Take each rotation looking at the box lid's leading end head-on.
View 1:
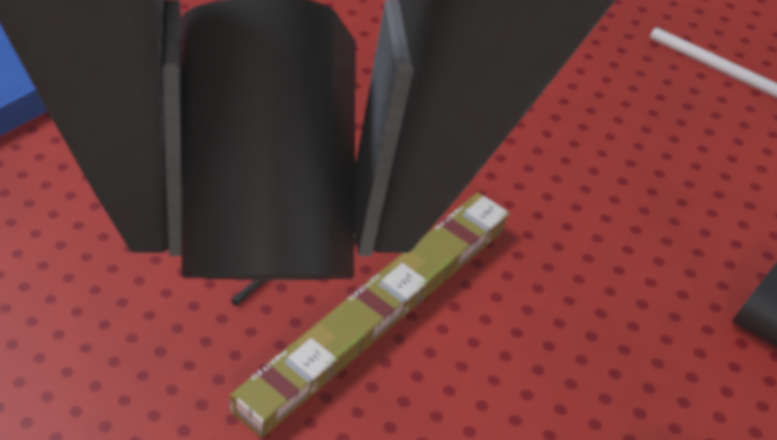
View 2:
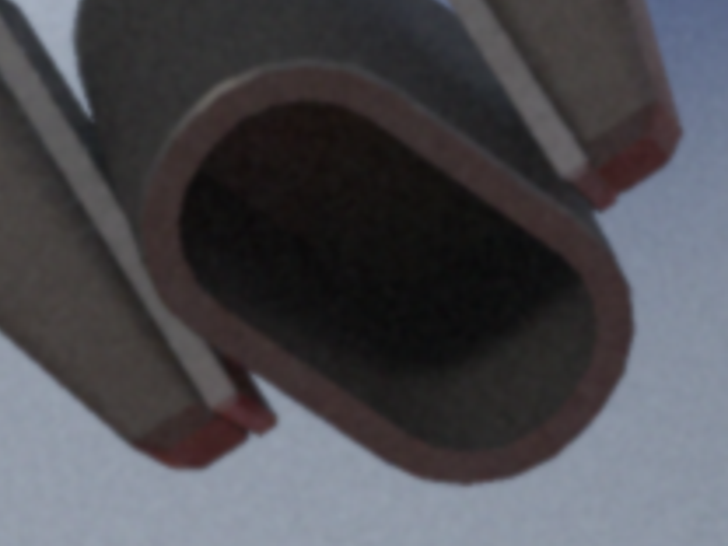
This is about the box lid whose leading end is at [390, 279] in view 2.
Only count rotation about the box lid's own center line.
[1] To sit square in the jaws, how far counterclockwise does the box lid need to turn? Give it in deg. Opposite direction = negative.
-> -19
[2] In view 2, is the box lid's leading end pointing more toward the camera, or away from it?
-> Toward
